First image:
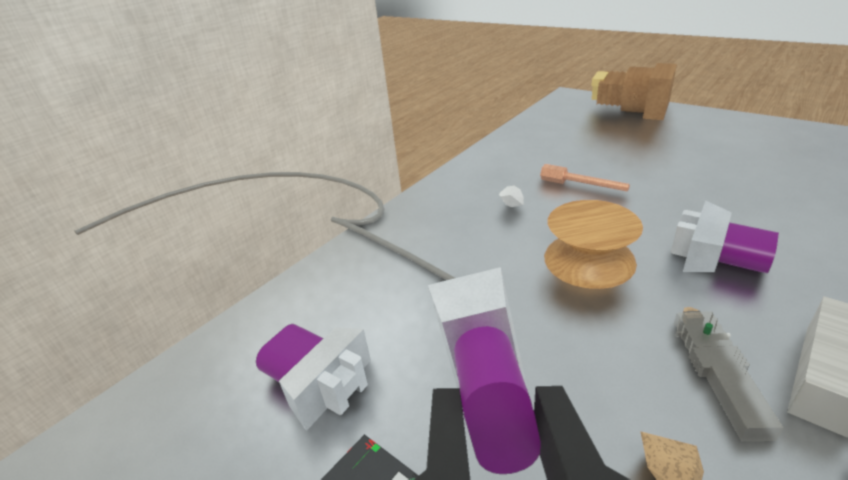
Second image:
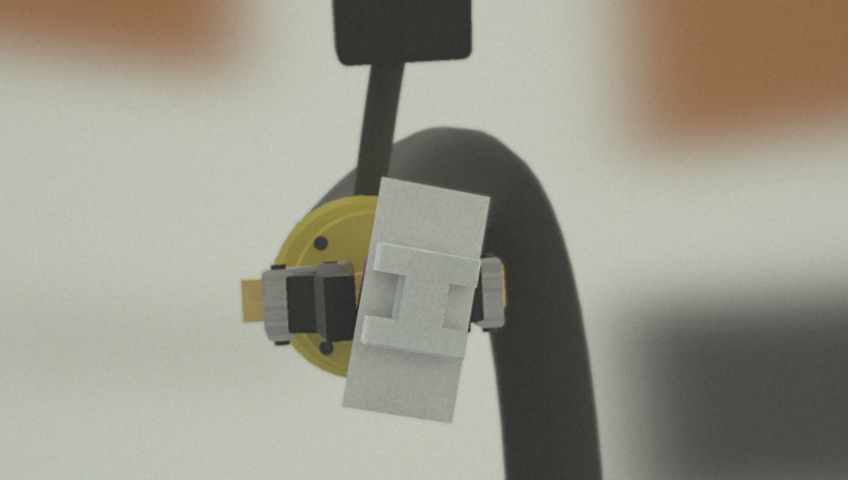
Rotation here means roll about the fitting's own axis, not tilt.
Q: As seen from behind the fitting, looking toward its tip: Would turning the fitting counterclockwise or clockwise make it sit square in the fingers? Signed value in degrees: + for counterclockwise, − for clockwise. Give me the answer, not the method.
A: -13
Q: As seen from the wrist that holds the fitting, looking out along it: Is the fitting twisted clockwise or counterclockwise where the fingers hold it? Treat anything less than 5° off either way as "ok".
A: counterclockwise
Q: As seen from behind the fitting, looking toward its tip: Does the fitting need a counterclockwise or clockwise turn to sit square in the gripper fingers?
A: clockwise
